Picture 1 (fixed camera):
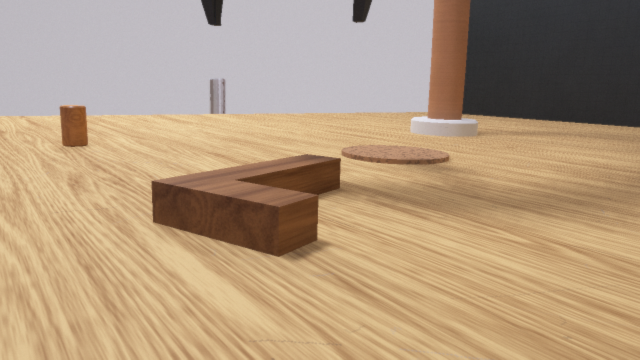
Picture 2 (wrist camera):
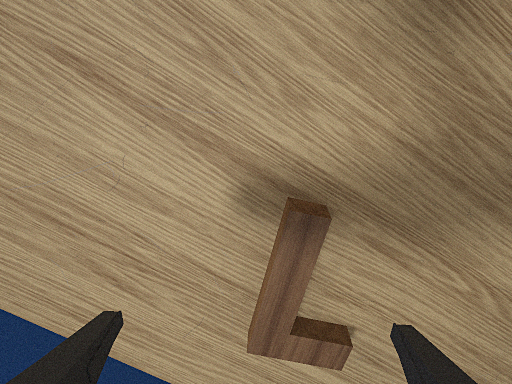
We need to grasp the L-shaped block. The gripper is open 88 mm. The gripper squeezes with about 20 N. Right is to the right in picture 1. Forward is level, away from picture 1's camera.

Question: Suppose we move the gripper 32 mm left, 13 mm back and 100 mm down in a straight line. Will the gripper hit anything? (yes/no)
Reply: yes
